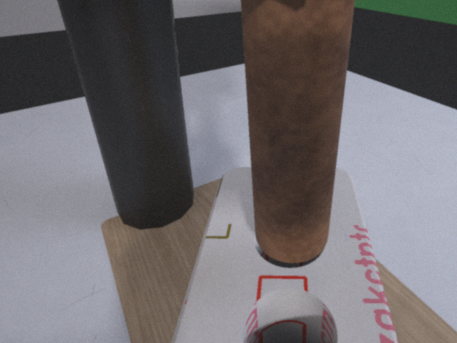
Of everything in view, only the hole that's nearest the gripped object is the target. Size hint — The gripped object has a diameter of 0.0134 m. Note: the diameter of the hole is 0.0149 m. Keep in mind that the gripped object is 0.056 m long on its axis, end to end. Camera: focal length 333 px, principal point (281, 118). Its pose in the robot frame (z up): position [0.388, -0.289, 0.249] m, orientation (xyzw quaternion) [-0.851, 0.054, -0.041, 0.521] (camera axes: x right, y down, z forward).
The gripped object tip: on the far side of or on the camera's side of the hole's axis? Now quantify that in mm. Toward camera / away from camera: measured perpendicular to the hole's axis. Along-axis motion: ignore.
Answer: Camera's side, 5.3 mm
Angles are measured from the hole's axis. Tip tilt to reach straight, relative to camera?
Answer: 5° toward the camera.
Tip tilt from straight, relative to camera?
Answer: 5° away from the camera.
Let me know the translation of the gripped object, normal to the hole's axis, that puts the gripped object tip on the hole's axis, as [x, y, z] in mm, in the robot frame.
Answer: [0.5, 5.3, 0.0]
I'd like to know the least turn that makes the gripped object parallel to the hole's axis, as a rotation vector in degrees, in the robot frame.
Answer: [-5, 0, 0]
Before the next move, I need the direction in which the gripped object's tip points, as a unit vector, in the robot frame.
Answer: [0.02, 0.08, -1.00]
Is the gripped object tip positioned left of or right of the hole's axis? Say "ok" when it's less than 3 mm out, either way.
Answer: ok
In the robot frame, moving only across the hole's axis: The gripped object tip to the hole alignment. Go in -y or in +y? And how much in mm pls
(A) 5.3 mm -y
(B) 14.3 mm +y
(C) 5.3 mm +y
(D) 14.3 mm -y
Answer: C
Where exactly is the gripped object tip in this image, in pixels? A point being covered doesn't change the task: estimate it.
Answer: (291, 234)
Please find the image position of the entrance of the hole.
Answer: (289, 237)
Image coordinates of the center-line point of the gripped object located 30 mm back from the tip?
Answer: (295, 88)
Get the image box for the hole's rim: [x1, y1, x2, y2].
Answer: [254, 212, 325, 267]
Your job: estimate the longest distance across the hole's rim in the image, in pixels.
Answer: 72 px
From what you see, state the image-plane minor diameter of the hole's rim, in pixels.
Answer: 55 px
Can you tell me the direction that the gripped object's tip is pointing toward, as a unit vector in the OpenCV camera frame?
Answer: [0.00, 0.85, 0.53]
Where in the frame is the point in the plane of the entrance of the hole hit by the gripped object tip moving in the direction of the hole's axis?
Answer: (291, 258)
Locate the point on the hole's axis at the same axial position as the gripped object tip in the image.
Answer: (289, 213)
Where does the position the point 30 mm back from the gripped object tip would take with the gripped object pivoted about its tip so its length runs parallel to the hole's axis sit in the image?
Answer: (292, 81)
